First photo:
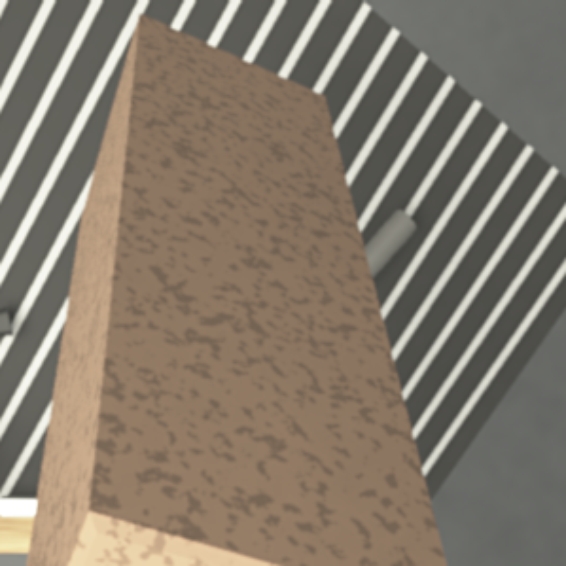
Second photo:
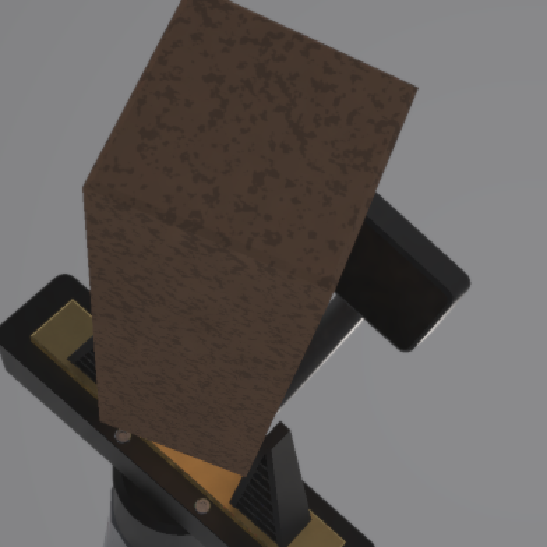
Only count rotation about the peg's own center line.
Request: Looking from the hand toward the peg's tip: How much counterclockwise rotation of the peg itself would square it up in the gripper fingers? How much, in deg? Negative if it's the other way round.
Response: 20.9
